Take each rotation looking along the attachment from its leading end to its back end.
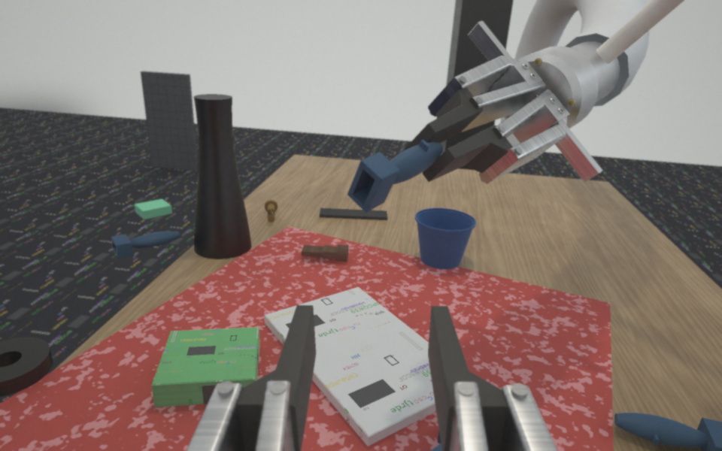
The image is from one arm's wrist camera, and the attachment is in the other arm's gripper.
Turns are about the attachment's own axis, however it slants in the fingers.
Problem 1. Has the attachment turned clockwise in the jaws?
no
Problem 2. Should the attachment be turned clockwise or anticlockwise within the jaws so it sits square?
clockwise
